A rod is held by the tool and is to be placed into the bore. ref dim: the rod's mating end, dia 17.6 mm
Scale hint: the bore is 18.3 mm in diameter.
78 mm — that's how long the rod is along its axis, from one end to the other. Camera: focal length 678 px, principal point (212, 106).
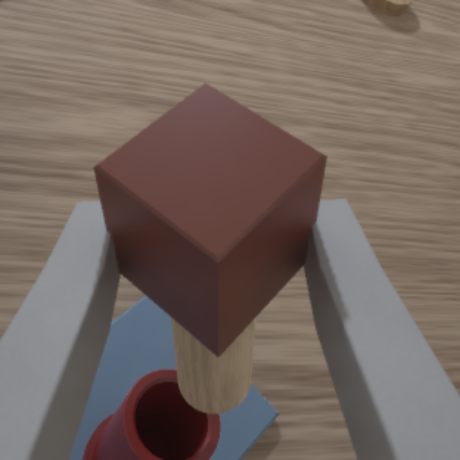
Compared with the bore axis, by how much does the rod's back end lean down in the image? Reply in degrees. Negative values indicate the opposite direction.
0
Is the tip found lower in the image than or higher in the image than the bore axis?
Higher
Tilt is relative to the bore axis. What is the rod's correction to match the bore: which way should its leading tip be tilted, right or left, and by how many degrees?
Left, 20 degrees
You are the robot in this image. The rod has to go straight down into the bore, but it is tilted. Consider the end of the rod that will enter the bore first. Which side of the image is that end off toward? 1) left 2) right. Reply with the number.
2
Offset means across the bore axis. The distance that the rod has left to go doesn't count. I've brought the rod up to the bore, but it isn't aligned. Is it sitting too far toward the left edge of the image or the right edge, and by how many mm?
The right edge, 6.9 mm
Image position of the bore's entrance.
(173, 419)
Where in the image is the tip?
(214, 376)
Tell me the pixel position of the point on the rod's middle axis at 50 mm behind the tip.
(212, 259)
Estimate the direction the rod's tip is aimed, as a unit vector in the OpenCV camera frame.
[0.01, 0.71, 0.70]
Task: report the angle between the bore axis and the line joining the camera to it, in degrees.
26 deg
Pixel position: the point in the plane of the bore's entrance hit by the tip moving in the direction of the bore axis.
(200, 392)
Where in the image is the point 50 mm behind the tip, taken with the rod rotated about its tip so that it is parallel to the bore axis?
(305, 268)
